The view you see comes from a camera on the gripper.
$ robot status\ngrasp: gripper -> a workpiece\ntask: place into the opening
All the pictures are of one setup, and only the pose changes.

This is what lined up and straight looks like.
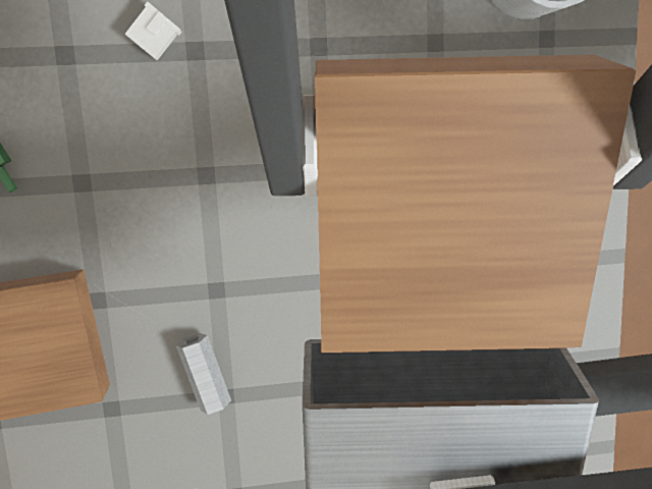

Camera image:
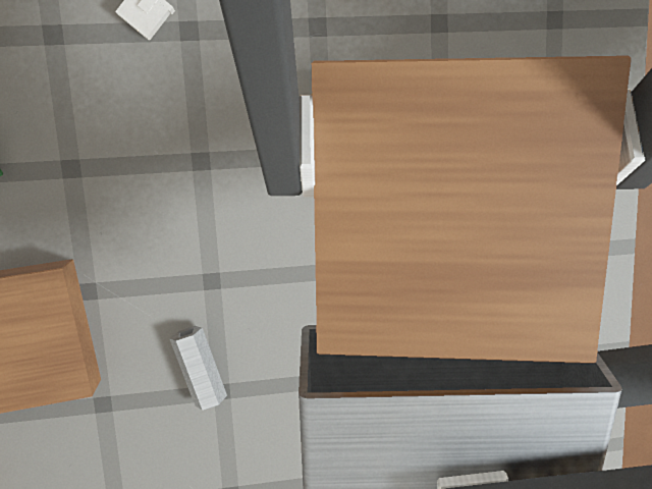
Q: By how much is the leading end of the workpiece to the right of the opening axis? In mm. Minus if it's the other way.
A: -0.2

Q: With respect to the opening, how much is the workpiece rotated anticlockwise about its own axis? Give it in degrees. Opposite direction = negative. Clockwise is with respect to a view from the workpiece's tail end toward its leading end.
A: -6

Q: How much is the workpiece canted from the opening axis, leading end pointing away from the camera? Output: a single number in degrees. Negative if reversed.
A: -10

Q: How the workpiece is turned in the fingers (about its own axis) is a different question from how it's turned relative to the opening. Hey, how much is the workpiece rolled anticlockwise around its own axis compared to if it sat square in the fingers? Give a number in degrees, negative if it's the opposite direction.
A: -6
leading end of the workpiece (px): [449, 341]
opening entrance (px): [448, 355]
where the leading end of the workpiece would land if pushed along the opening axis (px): [448, 353]
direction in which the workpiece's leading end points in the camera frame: [0.01, 0.96, 0.27]

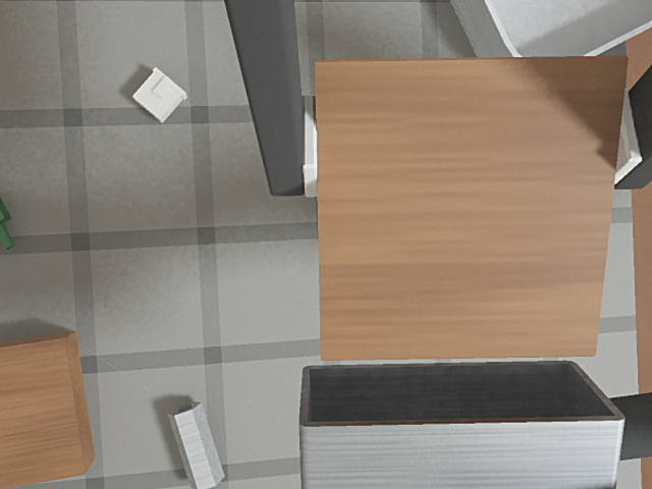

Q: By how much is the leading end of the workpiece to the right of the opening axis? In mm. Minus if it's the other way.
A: -0.5

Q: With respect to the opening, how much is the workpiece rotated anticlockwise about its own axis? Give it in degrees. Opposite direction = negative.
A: 0

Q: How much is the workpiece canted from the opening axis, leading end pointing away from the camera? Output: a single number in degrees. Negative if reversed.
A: 0

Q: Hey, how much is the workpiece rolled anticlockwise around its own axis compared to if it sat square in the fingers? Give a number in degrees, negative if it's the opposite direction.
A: 0
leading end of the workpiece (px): [449, 341]
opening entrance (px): [449, 390]
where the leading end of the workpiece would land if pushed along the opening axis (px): [447, 385]
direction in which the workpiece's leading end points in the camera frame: [0.01, 0.97, 0.26]

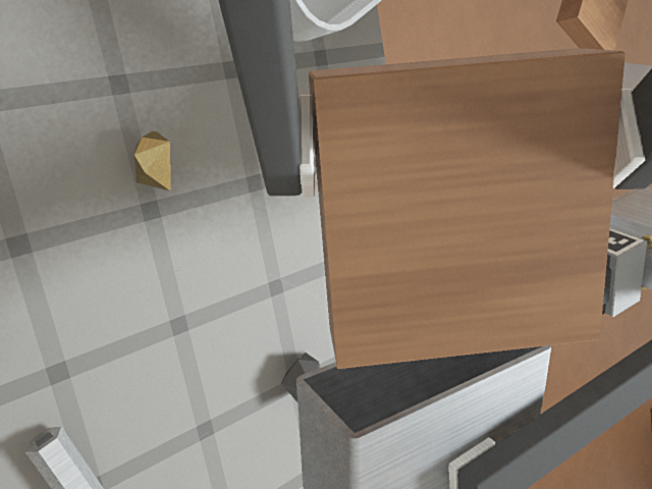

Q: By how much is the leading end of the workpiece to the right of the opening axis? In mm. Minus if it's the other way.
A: 6.7

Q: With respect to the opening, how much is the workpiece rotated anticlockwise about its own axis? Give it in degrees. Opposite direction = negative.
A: -27

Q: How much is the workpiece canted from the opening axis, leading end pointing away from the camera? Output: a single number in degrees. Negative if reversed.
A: -4

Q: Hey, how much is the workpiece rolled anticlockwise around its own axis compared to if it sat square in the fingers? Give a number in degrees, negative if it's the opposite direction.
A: 4
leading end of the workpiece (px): [457, 335]
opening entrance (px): [427, 361]
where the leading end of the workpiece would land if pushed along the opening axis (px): [452, 402]
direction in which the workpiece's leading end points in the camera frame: [0.08, 0.94, 0.34]

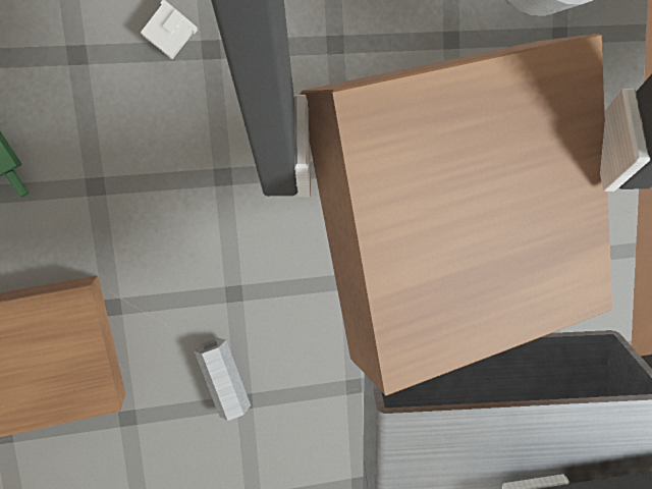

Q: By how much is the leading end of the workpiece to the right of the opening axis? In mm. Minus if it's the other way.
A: -6.7

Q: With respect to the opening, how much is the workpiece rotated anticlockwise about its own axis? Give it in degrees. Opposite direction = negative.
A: 18

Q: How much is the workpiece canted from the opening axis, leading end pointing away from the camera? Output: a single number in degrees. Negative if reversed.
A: -4

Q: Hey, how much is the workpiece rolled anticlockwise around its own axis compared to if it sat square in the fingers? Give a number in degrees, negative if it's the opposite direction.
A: 20
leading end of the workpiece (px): [481, 335]
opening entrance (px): [508, 367]
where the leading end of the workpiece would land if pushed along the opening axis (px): [476, 377]
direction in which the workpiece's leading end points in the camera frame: [0.18, 0.94, 0.30]

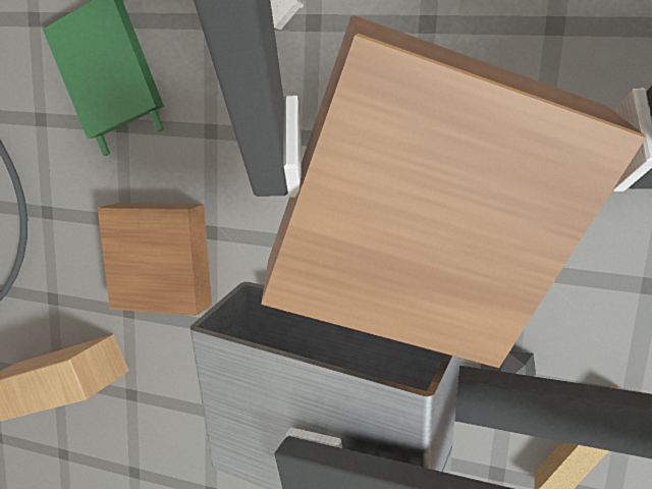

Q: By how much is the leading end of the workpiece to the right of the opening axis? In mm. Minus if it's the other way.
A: 13.9

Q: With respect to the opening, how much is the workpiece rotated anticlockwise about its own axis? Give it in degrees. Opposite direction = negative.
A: 26

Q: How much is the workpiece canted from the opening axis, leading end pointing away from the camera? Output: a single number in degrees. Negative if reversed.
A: 3

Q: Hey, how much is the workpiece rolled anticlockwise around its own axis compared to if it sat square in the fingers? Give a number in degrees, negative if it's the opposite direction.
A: -1
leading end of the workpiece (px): [380, 313]
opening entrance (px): [323, 330]
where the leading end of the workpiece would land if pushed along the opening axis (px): [380, 349]
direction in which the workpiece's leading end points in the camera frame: [-0.32, 0.82, 0.48]
